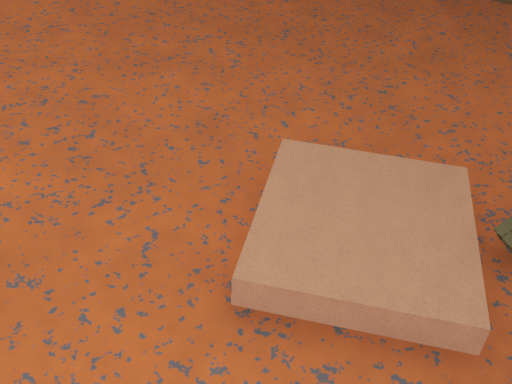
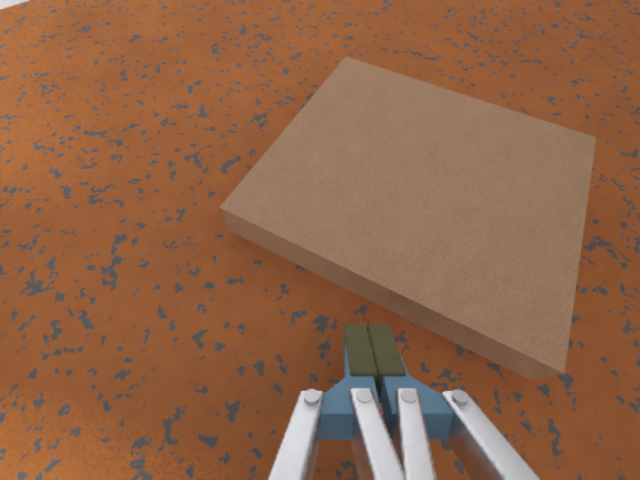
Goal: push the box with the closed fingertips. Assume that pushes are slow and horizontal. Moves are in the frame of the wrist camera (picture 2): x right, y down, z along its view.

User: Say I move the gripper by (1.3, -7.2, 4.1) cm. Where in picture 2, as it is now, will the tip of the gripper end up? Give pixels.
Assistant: (378, 178)

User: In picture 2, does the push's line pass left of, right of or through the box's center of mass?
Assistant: Left of it

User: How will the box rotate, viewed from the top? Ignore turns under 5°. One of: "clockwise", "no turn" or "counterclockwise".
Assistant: clockwise

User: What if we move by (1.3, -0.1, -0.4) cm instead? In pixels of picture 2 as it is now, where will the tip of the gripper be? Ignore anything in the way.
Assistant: (399, 336)
